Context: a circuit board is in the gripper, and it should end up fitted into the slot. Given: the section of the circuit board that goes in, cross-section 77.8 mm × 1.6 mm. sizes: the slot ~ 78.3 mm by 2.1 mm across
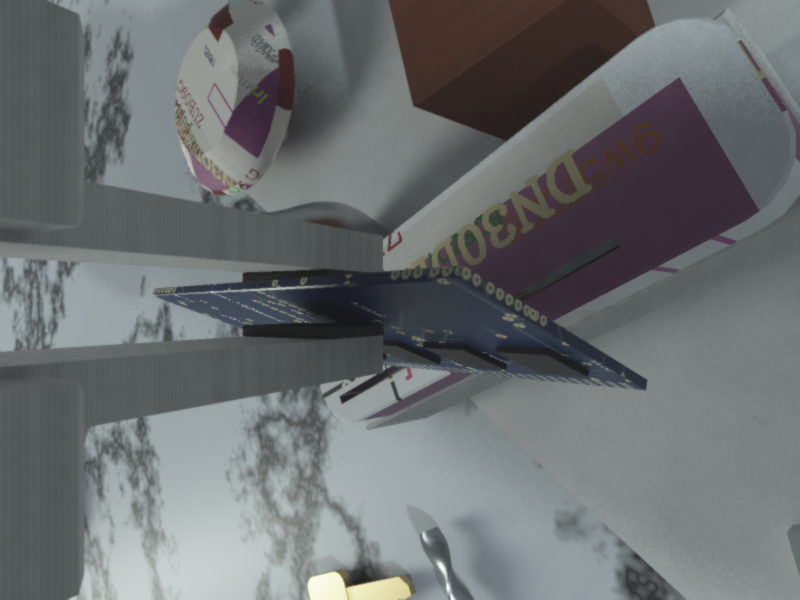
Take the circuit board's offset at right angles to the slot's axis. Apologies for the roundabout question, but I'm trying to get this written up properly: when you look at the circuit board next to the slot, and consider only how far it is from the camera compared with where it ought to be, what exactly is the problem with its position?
It's too close to the camera
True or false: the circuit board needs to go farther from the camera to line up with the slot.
True
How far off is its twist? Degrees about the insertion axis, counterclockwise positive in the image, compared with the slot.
-26
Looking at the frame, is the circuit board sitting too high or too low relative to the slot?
Too low
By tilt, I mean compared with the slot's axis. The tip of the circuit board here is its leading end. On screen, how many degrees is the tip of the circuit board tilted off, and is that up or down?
20°, down
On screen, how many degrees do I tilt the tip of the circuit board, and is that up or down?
20°, up
